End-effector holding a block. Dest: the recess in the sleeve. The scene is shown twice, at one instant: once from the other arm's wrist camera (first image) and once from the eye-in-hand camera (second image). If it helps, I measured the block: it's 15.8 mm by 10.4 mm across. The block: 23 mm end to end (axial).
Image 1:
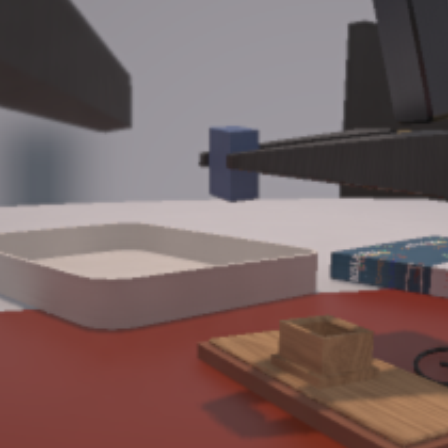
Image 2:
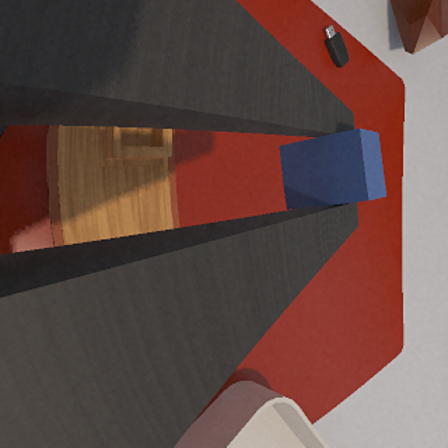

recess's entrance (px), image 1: (325, 325)
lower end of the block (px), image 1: (233, 197)
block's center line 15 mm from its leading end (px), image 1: (233, 153)
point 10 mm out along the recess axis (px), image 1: (327, 297)
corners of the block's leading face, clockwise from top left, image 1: (209, 195), (236, 191), (258, 199), (230, 203)
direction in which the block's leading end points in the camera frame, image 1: [-0.03, 0.94, 0.35]
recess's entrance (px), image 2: (144, 111)
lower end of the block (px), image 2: (294, 177)
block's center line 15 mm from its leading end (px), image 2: (343, 169)
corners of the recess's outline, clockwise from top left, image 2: (127, 74), (167, 80), (164, 146), (122, 145)
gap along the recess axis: 42.4 mm
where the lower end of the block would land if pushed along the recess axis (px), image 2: (209, 180)
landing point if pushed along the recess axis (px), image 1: (230, 319)
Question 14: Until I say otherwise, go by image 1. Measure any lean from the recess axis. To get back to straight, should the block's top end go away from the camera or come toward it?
Away
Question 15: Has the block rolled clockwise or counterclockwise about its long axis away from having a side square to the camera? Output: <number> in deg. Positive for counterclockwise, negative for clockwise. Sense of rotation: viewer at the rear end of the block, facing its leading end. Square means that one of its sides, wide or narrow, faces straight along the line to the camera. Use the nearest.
28
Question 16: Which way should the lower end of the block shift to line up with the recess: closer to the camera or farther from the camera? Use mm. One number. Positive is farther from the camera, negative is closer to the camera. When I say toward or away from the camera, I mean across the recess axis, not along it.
-4.5
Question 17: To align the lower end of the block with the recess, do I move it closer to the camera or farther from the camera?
closer
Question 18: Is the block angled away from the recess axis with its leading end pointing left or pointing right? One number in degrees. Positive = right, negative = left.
2
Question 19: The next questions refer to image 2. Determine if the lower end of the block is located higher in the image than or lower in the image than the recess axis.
lower
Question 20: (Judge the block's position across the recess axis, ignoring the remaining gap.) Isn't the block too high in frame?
No
